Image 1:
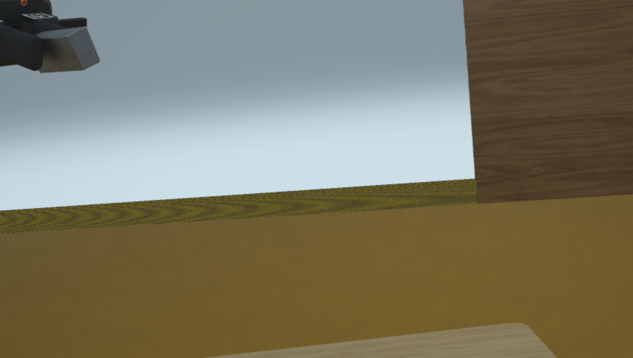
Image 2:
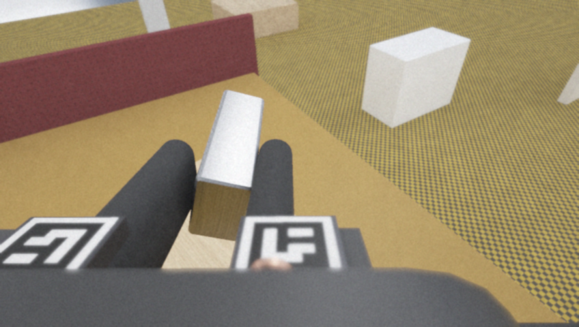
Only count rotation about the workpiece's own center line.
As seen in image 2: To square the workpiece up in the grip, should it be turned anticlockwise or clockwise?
anticlockwise

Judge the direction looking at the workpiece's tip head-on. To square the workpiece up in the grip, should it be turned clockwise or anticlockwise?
clockwise

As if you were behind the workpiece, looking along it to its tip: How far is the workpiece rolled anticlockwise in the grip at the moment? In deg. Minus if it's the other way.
-16
